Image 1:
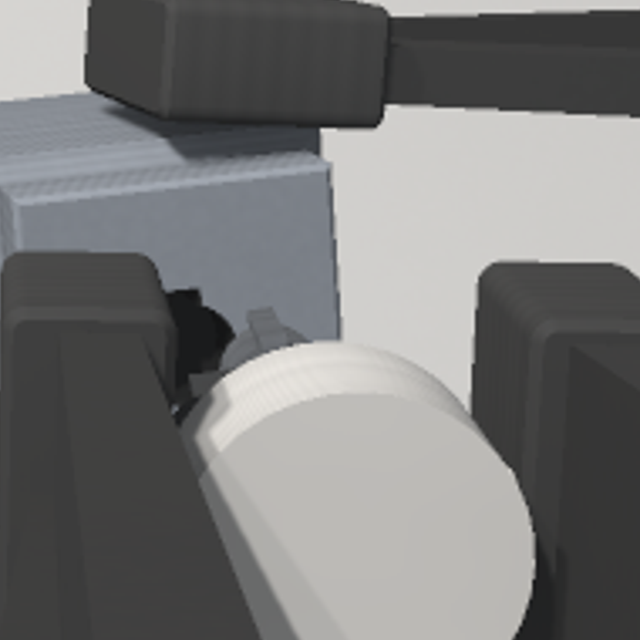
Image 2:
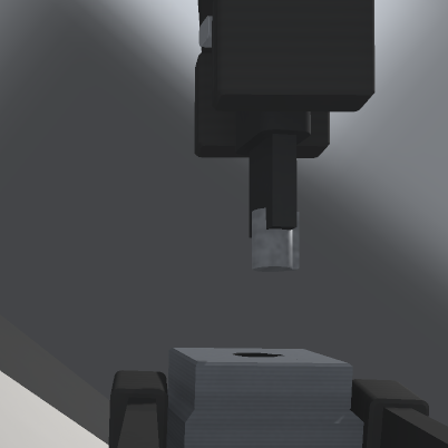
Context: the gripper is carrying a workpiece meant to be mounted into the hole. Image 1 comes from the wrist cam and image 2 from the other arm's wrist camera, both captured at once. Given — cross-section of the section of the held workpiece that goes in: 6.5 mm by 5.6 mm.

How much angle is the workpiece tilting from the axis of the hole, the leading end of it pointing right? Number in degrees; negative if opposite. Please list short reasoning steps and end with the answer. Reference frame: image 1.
Leading end at (268, 371)
30 mm back along its center line: (332, 517)
If it were straight, that would be at (435, 507)
The difference has a component of 99.8 px left
At about 21.14 px/mm, that's 99.8 / 21.14 = 4.7 mm
Its rear end leans asin(4.7 / 30) = 9° that way, so its leading end points right
=> 9
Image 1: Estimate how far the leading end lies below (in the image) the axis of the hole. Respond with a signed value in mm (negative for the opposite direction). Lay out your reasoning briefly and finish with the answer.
Leading end at (268, 371), hole at (187, 355)
Gap along the axis ≈ 12.3 mm
Pushed straight in, it lands at (216, 329)
Its miss has a component of 25.6 px up in the image
Scale that way ≈ 16.17 px/mm
Offset = 25.6 / 16.17 = 1.6 mm
=> -1.6
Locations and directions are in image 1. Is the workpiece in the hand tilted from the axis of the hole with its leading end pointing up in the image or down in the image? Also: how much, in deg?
up, 1 degree
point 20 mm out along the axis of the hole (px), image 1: (271, 431)
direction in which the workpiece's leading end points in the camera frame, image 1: [0.01, -0.20, 0.98]
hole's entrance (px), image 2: (255, 354)
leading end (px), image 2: (272, 269)
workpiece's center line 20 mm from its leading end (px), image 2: (271, 128)
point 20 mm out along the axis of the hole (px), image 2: (260, 214)
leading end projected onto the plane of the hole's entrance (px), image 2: (268, 356)
